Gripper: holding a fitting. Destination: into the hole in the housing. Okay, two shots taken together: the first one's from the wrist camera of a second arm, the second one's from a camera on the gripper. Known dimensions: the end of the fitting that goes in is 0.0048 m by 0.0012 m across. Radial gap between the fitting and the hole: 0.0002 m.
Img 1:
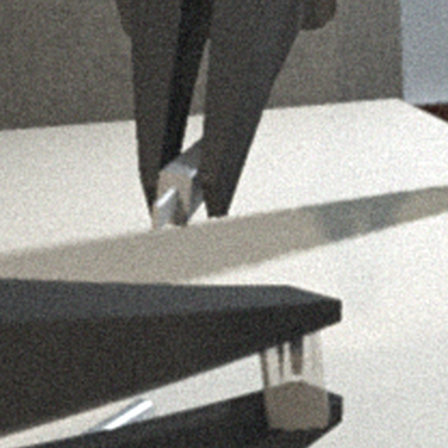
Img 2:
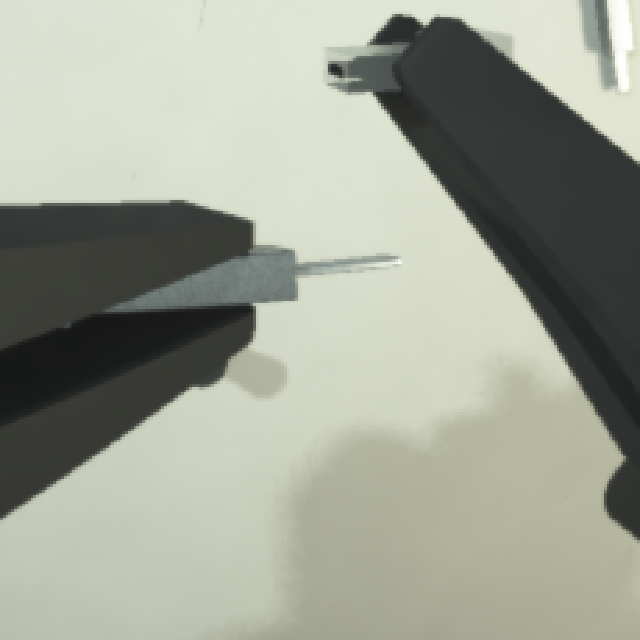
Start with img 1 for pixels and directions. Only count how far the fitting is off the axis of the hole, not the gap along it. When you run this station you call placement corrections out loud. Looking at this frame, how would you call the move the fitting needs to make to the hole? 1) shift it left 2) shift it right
2
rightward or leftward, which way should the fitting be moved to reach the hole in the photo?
rightward
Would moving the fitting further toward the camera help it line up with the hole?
No
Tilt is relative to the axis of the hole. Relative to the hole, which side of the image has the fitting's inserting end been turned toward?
Left
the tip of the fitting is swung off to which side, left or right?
left
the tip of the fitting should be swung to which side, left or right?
right
